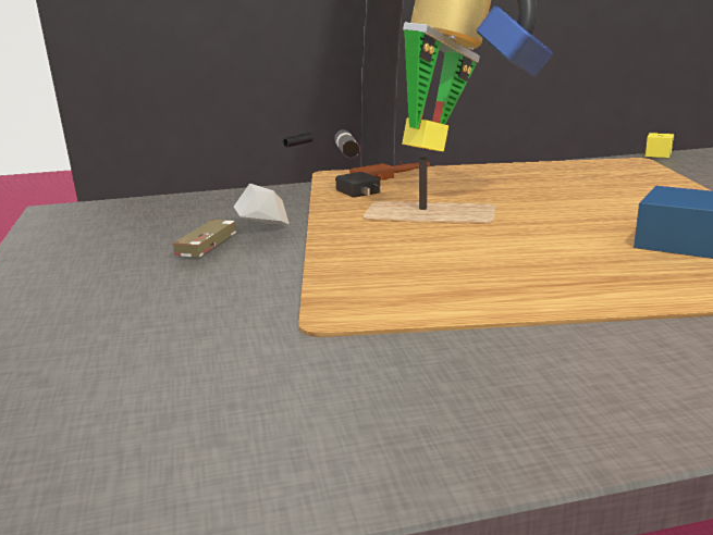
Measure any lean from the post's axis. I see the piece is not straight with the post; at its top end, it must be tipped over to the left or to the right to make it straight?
It must be tipped to the left.

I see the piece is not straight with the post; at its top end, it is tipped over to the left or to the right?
It is tipped to the right.

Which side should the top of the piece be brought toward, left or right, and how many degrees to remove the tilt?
Left, 11.3°

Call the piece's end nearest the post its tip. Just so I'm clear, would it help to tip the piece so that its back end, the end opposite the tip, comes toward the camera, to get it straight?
Yes

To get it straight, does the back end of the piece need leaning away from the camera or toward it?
Toward the camera
